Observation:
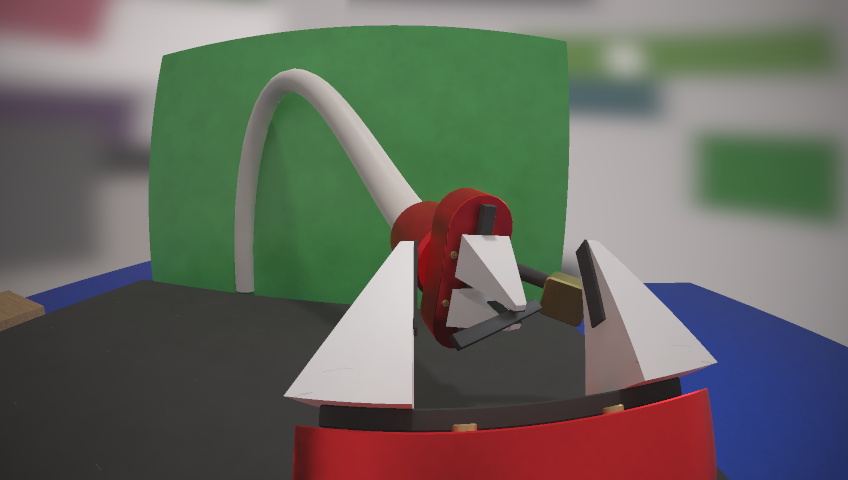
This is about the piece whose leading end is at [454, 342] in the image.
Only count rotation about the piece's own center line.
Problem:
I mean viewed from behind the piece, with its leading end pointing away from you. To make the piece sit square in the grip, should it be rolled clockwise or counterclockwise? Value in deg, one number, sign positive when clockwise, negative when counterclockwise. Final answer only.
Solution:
+29
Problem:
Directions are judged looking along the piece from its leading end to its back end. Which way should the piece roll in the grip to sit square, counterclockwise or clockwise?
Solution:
Counterclockwise
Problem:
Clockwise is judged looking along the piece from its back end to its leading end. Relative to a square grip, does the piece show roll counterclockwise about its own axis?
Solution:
Yes
